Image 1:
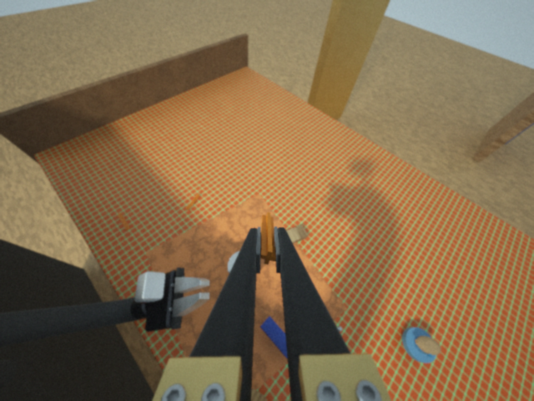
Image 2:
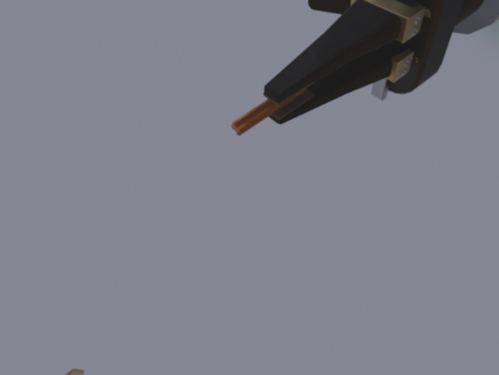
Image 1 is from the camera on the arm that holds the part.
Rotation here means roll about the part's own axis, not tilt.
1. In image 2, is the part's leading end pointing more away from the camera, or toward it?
toward
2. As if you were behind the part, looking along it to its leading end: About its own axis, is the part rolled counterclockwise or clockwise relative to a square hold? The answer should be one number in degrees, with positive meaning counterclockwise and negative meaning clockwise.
-17.0
